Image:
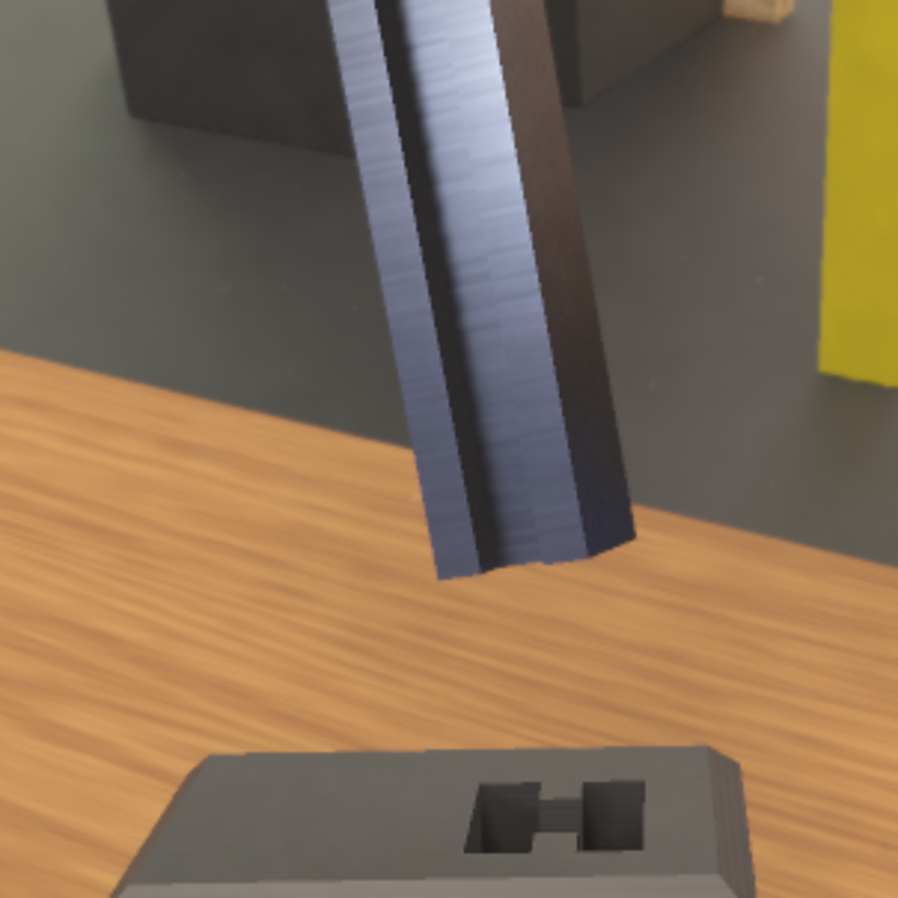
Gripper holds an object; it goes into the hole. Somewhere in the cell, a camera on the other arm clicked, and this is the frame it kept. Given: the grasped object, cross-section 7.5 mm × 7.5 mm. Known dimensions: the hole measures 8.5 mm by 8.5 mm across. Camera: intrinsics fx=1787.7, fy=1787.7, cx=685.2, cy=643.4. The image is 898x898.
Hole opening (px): (558, 815)
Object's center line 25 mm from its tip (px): (443, 26)
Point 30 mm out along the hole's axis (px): (535, 189)
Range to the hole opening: 8.9 cm
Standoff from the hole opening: 13 mm
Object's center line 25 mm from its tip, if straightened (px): (519, 6)
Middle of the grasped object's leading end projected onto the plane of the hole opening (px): (549, 802)
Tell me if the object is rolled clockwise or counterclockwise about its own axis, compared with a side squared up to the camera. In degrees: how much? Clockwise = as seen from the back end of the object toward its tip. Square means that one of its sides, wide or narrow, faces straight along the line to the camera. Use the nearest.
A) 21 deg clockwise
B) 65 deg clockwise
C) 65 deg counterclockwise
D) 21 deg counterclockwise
A
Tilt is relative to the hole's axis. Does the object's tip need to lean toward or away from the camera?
It needs to lean away from the camera.
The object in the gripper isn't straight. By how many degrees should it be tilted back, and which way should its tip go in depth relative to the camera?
11°, tip away from the camera
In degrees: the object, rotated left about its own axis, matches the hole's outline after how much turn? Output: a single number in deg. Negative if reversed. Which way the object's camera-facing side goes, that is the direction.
-16
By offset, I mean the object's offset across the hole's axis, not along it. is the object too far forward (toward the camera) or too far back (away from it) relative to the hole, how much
too far back, 2 mm
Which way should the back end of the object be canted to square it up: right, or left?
It should be canted right.
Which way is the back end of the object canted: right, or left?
It's canted left.
